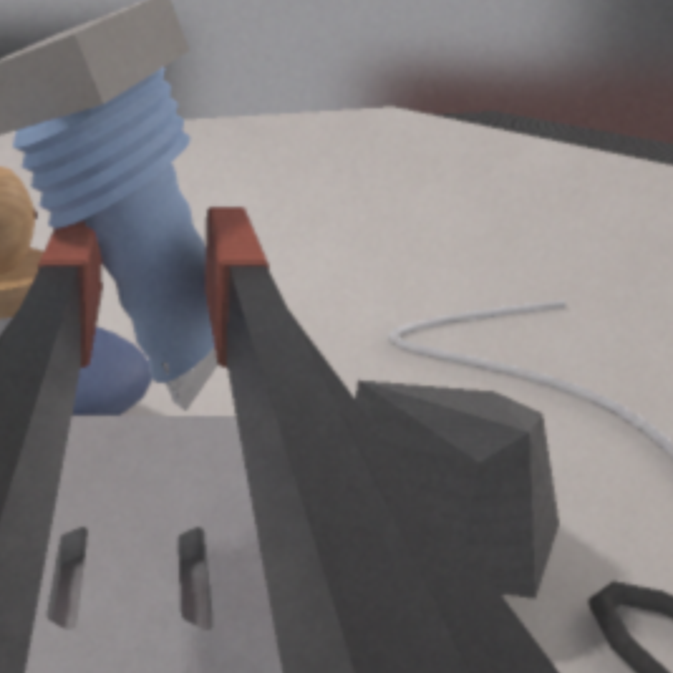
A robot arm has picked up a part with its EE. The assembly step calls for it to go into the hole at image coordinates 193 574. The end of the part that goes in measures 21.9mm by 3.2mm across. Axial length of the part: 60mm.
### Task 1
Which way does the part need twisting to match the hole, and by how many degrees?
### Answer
Counterclockwise, 30.2°
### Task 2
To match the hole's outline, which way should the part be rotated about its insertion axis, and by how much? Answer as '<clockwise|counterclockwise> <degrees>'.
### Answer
counterclockwise 30.2
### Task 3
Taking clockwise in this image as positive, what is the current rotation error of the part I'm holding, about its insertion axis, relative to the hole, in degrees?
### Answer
+30.2°
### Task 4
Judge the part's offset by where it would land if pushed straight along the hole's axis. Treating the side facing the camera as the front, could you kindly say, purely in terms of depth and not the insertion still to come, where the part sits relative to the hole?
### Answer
Behind it
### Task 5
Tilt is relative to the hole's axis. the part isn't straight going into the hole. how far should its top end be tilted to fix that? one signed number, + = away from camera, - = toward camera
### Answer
+2.6°
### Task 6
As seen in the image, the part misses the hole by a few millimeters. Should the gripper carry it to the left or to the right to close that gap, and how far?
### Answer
To the left, 1.4 mm
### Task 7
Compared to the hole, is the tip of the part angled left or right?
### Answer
Right.
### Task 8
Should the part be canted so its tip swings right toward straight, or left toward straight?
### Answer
Left
